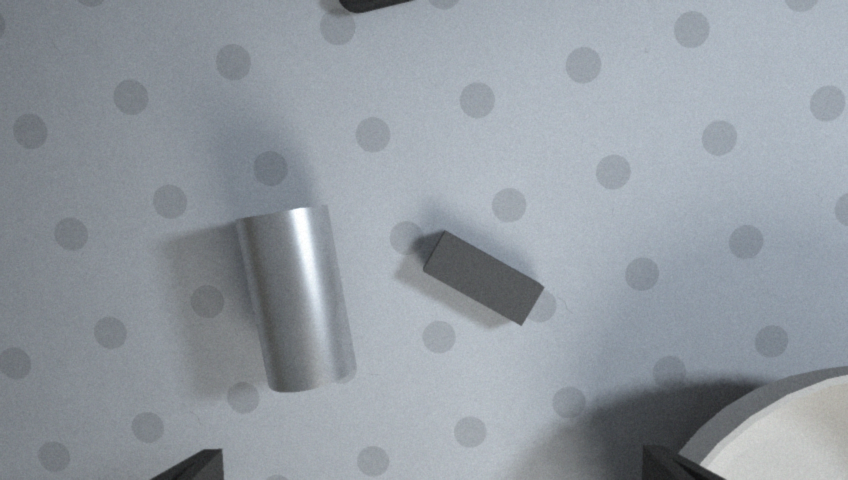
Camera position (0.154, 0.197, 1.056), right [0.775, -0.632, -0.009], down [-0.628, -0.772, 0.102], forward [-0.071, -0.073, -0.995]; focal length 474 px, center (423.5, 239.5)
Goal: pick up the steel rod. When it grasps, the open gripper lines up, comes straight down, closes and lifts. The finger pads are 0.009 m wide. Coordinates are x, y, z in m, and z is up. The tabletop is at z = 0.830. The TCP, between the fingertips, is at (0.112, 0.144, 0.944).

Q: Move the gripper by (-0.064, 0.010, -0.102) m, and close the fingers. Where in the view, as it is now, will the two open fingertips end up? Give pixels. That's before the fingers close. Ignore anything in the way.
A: (200, 406) and (421, 404)

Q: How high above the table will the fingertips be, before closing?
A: 0.012 m

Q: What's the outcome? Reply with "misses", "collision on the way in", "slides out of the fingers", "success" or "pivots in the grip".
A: misses

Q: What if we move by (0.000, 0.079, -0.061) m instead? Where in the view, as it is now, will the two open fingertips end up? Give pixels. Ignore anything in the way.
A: (152, 210) and (436, 206)

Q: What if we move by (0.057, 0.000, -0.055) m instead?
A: (408, 282) and (703, 279)
